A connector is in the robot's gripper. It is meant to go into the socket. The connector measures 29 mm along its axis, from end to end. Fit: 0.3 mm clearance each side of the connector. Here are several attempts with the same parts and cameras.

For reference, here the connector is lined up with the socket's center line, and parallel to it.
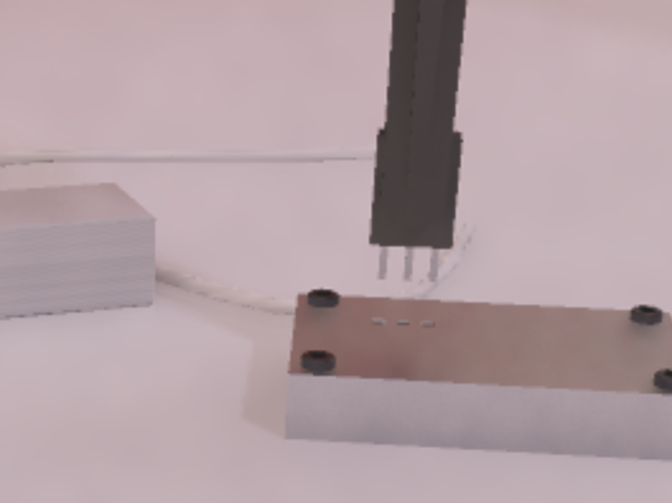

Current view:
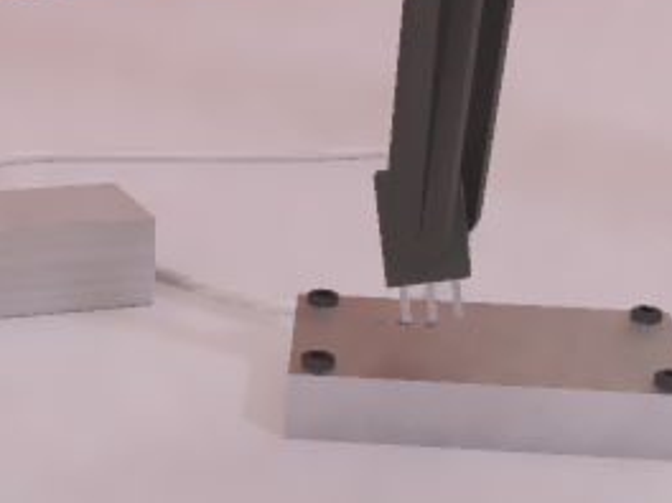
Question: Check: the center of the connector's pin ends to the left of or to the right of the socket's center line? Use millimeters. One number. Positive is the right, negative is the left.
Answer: 6
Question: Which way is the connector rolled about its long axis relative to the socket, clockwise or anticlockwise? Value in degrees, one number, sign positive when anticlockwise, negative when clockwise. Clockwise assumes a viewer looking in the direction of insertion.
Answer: -4.2
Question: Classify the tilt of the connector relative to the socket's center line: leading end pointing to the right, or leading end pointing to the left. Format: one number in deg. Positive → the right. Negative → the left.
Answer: 11.3
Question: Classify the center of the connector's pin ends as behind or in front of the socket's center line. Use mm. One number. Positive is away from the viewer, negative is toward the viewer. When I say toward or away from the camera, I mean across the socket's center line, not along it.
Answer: -13
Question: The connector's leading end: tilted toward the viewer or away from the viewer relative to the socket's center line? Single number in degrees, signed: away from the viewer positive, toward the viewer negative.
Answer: -7.1
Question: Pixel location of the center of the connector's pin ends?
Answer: [433, 319]
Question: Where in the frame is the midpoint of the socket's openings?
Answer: [403, 322]
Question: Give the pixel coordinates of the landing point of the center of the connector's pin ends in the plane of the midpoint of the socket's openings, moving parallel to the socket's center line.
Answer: [430, 346]

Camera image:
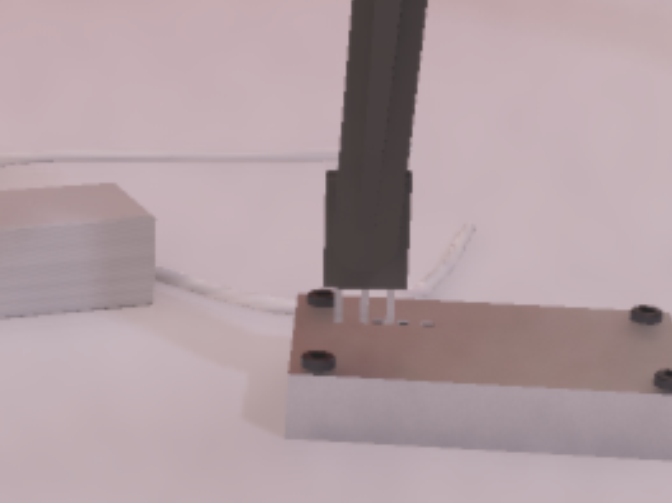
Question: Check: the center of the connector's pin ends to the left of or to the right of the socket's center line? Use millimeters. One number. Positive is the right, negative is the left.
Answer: -8
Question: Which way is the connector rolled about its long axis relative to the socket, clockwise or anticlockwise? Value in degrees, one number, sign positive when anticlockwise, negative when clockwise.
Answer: -0.5
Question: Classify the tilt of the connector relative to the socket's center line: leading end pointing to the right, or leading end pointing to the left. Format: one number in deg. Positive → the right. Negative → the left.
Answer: 2.3
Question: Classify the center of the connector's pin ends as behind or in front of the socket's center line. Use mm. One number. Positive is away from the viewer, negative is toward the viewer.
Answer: -12
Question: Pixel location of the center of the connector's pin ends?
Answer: [363, 321]
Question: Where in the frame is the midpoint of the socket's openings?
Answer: [403, 322]
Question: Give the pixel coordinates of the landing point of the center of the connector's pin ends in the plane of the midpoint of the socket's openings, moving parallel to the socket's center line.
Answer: [362, 340]

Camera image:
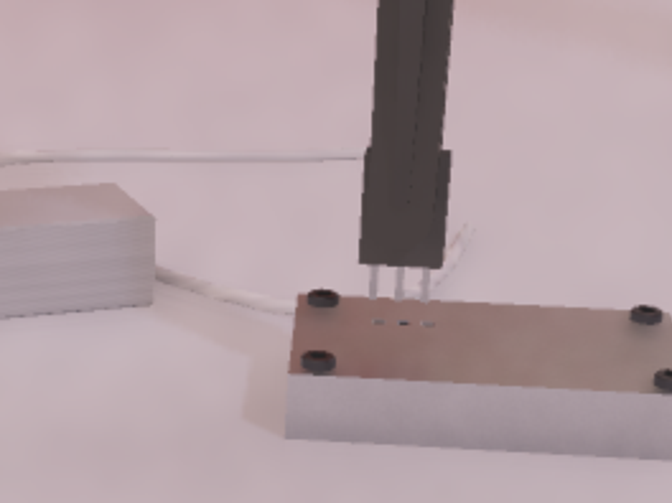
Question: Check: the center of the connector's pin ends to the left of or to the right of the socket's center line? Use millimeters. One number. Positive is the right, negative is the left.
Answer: -1
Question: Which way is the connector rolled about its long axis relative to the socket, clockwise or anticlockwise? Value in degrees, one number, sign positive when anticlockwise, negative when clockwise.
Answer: -5.2
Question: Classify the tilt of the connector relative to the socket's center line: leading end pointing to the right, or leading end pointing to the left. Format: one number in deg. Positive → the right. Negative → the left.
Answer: 0.9
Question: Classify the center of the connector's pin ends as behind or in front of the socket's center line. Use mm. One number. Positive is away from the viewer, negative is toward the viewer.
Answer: -9
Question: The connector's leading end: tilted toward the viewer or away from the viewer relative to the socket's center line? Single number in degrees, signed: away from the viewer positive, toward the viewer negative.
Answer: -0.2
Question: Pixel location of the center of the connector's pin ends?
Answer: [398, 300]
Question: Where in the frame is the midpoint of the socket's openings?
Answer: [403, 322]
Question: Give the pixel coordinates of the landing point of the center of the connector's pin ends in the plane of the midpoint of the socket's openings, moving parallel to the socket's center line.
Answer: [395, 336]

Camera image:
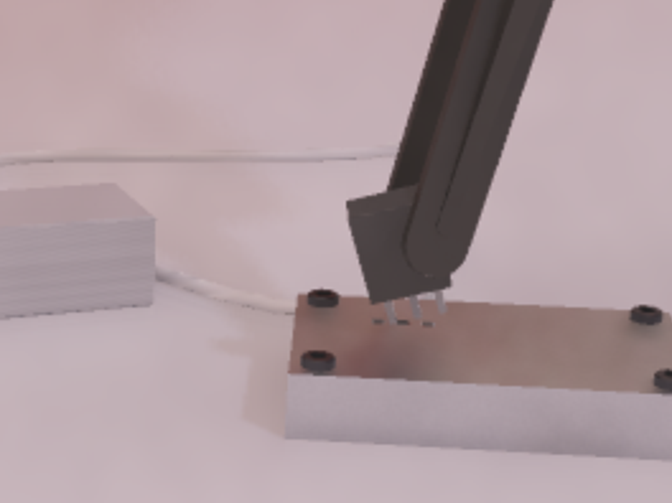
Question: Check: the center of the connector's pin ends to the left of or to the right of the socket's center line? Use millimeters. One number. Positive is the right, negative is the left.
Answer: 3
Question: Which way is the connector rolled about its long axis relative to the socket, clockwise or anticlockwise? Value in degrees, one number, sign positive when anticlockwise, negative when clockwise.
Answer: 1.2
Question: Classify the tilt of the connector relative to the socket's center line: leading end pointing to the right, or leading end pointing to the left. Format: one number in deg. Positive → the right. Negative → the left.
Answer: 15.2
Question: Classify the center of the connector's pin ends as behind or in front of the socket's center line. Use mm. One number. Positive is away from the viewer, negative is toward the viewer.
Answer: -2
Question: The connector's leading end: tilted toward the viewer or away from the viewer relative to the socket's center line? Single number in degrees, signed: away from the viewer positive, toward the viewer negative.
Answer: 22.1
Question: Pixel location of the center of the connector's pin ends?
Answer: [418, 316]
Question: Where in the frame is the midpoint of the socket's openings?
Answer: [403, 322]
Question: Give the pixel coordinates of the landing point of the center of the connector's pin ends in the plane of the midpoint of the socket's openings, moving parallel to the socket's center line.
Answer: [417, 326]

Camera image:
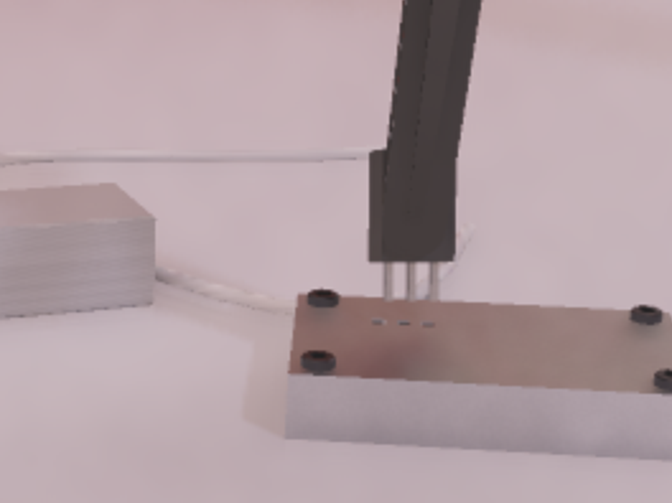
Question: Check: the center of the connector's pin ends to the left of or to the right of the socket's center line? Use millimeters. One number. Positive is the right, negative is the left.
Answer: 1
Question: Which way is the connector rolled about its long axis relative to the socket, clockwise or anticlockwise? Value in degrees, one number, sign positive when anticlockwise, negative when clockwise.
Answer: 24.7
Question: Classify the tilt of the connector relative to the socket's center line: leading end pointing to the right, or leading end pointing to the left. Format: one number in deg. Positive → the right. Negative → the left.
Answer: 4.1
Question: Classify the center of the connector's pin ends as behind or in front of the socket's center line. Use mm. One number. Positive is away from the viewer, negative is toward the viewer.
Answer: -2
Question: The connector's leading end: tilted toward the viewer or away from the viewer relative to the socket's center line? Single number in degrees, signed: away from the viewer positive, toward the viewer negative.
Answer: -17.4
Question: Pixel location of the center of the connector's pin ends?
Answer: [410, 300]
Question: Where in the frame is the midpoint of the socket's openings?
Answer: [403, 322]
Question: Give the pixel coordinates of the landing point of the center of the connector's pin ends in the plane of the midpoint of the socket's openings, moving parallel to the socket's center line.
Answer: [408, 325]

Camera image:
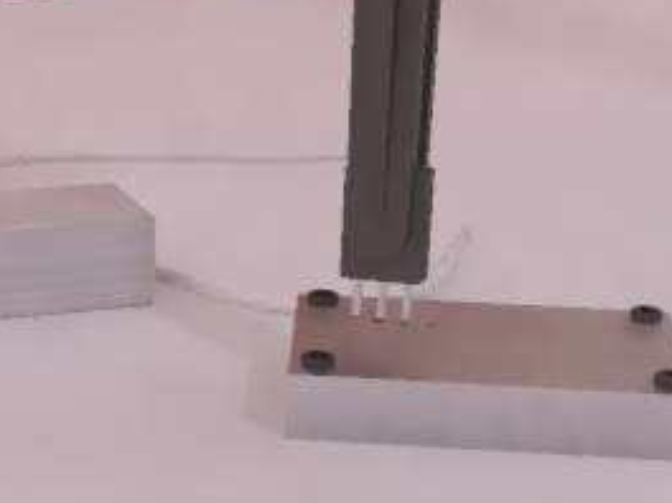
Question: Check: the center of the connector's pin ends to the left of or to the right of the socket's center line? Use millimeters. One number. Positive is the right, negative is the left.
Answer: -5
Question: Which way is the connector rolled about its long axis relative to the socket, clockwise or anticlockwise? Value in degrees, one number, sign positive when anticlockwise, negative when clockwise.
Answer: -16.2
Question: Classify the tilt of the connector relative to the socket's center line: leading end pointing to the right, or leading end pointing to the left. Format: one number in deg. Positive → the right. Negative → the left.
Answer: 1.2
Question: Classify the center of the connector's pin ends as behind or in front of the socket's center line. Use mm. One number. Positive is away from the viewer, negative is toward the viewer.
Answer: -8
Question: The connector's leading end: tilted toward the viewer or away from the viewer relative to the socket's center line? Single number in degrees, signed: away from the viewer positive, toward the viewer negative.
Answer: -5.6
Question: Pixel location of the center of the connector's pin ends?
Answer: [381, 316]
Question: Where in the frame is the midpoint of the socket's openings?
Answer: [403, 322]
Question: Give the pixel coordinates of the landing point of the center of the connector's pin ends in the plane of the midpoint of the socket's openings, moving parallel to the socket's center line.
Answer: [379, 334]

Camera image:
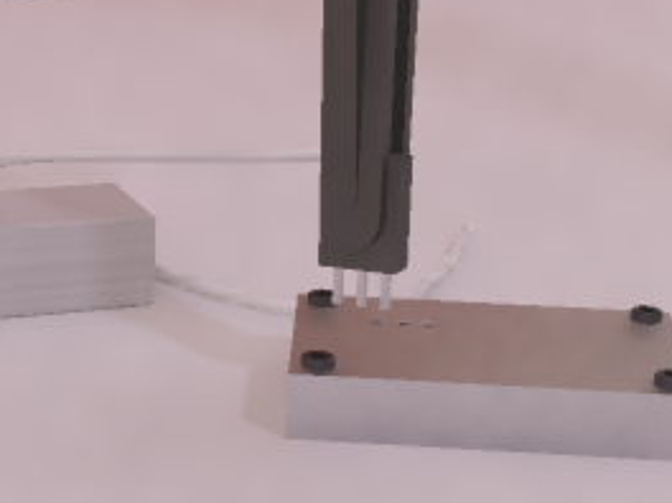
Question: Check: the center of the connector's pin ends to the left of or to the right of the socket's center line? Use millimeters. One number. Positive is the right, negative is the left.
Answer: -9
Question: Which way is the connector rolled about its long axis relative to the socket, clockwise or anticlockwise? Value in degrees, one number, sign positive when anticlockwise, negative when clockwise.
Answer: -24.7
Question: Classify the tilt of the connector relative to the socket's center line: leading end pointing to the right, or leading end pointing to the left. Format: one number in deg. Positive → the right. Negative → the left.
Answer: 2.1
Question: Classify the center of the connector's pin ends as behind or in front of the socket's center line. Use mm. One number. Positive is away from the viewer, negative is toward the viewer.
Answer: -13
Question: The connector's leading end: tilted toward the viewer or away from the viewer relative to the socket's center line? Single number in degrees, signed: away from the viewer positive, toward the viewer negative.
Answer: -4.2
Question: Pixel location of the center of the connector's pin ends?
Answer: [361, 305]
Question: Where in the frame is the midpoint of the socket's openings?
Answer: [403, 322]
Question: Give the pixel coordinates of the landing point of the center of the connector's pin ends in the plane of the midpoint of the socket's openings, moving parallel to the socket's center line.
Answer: [358, 341]
